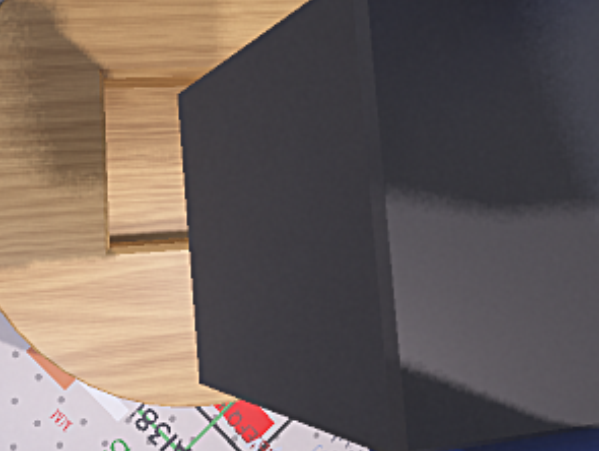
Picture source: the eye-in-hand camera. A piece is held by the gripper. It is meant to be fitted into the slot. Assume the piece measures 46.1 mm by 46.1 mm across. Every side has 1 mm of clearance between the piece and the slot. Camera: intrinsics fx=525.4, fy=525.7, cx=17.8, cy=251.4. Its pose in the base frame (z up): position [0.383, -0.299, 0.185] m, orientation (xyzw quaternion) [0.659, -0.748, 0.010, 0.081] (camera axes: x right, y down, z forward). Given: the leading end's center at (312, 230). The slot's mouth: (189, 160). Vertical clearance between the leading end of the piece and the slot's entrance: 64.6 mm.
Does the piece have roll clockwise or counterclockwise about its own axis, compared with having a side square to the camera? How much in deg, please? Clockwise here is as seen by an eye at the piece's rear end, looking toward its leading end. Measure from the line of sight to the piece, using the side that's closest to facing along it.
Clockwise, 3°

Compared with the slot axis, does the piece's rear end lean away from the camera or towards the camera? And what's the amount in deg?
Away, 3°

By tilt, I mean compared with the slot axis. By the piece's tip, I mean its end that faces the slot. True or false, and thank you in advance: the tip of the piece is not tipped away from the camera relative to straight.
True

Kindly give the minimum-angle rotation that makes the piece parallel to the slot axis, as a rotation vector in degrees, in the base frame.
[-4, -7, 0]

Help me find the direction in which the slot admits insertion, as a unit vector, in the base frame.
[0.00, 0.00, -1.00]

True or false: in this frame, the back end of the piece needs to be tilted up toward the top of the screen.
False

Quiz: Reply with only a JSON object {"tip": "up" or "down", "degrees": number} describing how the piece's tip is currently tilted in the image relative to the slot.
{"tip": "down", "degrees": 8}

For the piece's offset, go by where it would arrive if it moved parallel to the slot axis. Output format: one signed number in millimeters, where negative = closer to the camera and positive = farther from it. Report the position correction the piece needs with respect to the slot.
10

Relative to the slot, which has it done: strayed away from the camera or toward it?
toward

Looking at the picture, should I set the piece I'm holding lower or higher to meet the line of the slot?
higher

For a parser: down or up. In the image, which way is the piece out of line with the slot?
down

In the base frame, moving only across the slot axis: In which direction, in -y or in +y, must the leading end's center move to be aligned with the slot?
-y

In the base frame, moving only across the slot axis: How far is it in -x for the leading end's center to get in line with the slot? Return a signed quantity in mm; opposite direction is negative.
-16
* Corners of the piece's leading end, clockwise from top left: (179, 100), (411, 99), (435, 351), (201, 377)
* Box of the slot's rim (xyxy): [106, 73, 266, 248]
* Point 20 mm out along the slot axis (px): (225, 153)
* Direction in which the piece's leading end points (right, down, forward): [-0.18, 0.05, 0.98]
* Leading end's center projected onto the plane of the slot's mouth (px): (159, 219)
